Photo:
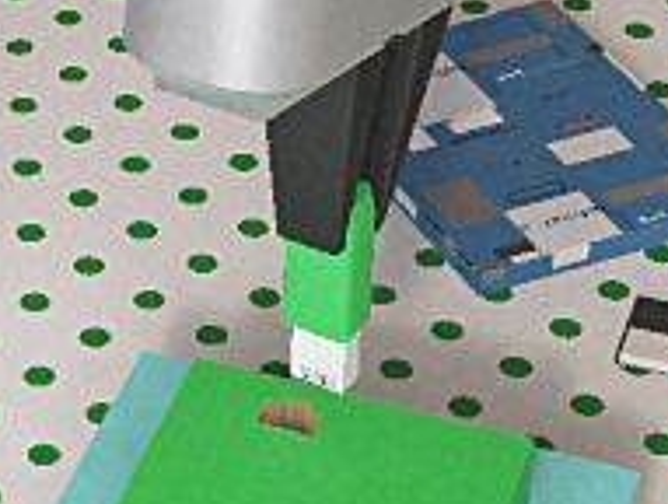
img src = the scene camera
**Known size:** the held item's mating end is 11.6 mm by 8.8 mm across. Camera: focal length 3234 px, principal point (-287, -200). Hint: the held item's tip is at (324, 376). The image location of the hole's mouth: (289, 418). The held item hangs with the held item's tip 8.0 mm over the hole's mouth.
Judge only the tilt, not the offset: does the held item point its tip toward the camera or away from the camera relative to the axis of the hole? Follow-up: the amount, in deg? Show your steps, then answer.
If it were straight, the held item would be seen about 50° from end-on
It's seen about 50° from end-on
Its top leans 50 - 50 = 0°
=> 0°

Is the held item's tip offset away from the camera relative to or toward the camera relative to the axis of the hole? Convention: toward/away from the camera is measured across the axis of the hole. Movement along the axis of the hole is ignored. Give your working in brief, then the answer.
Tip at (324, 376), hole at (289, 418)
Gap along the axis ≈ 8.0 mm
Pushed straight in, it lands at (323, 406)
Its miss has a component of 14.2 px away from the camera
Scale that way ≈ 3.17 px/mm
Offset = 14.2 / 3.17 = 4.5 mm
=> away
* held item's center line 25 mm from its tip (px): (328, 279)
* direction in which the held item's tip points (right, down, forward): [0.06, 0.87, 0.49]
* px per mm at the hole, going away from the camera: 3.2
